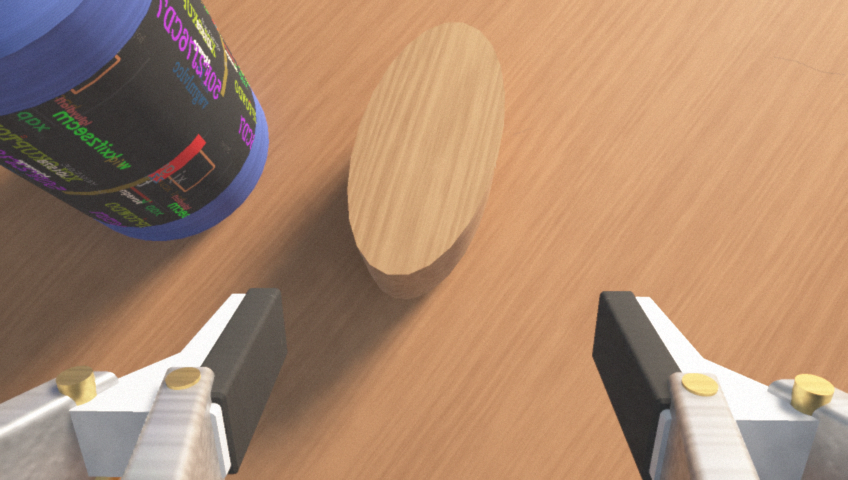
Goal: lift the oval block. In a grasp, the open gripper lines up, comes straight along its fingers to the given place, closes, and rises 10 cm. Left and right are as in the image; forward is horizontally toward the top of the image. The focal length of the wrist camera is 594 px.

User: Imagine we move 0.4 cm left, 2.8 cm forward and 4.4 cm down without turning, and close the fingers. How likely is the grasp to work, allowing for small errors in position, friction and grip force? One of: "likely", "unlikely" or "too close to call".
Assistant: unlikely

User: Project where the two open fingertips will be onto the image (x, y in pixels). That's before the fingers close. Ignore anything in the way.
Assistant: (316, 244) and (530, 245)

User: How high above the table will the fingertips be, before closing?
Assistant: 3.2 cm

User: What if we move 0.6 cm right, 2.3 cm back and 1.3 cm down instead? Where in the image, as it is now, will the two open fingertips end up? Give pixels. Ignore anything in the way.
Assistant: (321, 447) and (615, 451)

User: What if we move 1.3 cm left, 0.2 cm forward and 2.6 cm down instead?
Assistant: (256, 330) and (507, 333)

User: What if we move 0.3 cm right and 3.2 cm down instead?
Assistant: (331, 342) and (575, 344)

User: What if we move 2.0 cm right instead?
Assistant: (390, 321) and (703, 324)

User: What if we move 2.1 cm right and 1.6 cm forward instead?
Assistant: (397, 239) and (697, 241)

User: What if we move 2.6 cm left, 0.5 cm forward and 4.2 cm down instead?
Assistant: (225, 328) and (449, 330)

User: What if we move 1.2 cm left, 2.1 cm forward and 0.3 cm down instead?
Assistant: (237, 219) and (524, 220)
